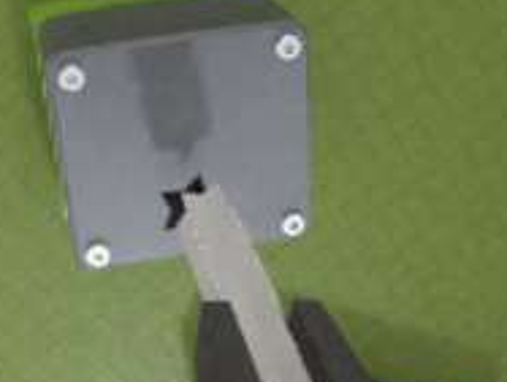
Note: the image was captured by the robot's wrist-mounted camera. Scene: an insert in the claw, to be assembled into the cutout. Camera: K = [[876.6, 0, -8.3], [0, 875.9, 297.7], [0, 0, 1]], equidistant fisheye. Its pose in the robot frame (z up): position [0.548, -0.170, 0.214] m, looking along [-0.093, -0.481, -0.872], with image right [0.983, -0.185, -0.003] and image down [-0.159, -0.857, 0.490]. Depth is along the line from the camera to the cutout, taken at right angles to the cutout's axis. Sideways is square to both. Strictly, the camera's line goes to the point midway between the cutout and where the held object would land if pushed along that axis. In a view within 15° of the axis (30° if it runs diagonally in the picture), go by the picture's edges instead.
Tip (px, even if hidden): (203, 208)
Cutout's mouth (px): (191, 207)
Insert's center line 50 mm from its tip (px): (265, 355)
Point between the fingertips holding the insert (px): (256, 330)
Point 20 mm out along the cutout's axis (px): (210, 251)
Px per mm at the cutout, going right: 4.3
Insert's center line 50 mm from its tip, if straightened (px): (264, 347)
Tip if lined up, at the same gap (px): (201, 231)
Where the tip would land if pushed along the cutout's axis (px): (192, 184)

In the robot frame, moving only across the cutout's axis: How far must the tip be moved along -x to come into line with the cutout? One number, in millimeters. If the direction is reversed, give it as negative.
0.8

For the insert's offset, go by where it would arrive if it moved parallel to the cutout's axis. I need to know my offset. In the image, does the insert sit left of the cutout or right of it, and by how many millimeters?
Right of it, 2.5 mm

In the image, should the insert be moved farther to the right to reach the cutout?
No

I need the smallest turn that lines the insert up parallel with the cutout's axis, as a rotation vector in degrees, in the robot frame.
[-2, 0, 0]

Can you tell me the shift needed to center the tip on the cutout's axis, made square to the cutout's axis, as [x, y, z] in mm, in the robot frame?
[-0.8, -5.8, -0.5]

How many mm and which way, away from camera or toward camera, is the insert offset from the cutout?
5.4 mm toward the camera.

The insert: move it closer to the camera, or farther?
Farther
